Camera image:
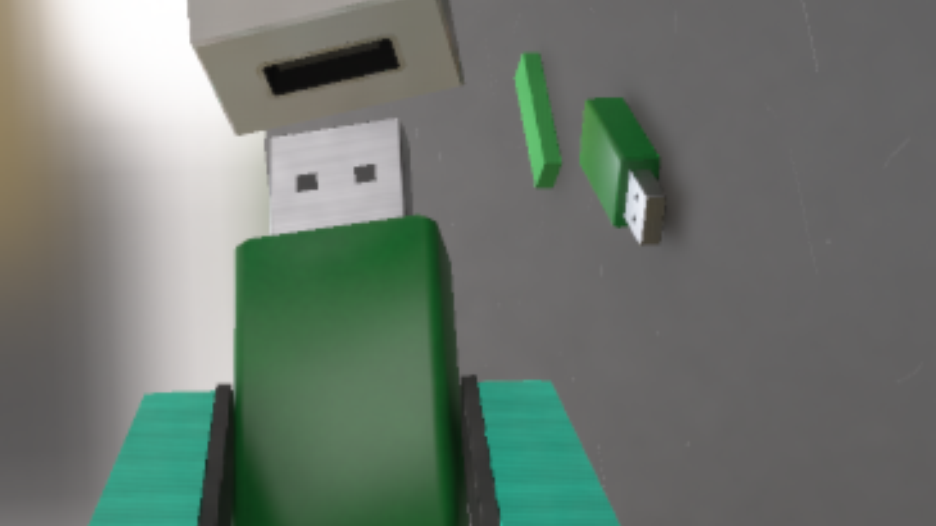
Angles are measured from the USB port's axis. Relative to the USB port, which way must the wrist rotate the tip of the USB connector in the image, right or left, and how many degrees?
Left, 5 degrees
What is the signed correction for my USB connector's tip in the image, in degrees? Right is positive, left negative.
-5°
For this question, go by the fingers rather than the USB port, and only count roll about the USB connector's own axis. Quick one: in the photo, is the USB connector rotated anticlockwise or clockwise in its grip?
It's rotated anticlockwise in its grip.
